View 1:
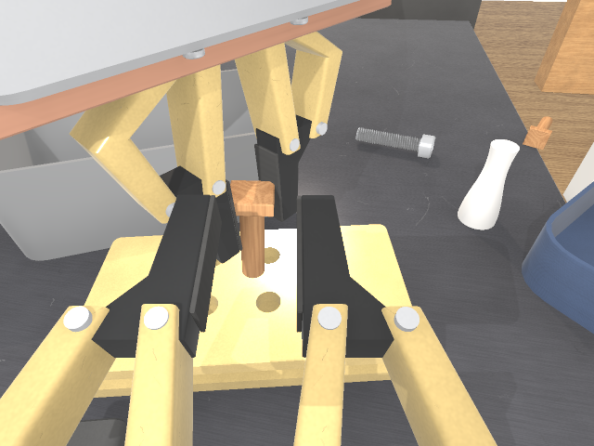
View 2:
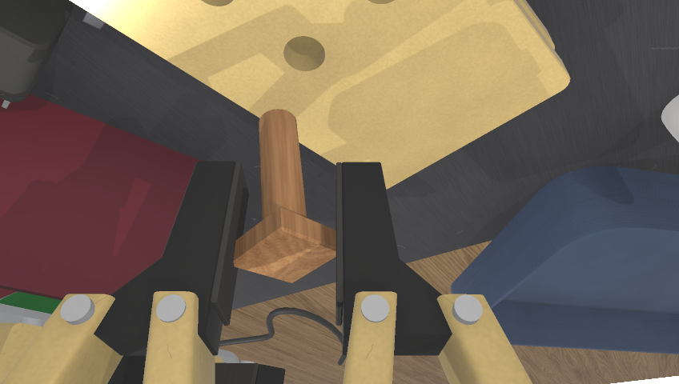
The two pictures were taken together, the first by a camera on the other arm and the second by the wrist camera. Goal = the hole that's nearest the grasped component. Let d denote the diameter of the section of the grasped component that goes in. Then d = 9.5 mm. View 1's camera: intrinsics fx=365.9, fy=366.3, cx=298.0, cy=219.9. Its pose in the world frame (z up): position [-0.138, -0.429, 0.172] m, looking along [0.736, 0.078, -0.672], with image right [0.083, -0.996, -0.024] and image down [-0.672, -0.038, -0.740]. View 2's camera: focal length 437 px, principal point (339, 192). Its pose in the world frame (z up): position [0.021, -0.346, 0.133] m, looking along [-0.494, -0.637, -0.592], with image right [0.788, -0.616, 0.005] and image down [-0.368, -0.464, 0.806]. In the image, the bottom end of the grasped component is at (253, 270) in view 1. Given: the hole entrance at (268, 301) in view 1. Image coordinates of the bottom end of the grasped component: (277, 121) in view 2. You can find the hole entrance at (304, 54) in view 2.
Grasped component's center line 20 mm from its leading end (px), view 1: (252, 234)
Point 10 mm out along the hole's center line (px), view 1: (266, 289)
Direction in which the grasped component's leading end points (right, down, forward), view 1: [-0.06, 0.80, 0.59]
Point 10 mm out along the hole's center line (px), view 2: (302, 76)
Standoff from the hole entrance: 27.8 mm
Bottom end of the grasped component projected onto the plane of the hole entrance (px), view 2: (285, 53)
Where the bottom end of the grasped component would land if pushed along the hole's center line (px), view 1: (259, 308)

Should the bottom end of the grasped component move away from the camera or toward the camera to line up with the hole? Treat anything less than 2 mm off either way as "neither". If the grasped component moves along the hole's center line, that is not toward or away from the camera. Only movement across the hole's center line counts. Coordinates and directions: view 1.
Away

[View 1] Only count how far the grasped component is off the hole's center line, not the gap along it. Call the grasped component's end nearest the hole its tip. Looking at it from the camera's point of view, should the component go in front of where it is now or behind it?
behind

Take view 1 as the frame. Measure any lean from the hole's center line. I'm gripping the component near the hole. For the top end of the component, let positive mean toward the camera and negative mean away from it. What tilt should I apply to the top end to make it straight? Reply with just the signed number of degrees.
5

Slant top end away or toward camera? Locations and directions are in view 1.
toward

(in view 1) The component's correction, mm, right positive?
4.6 mm
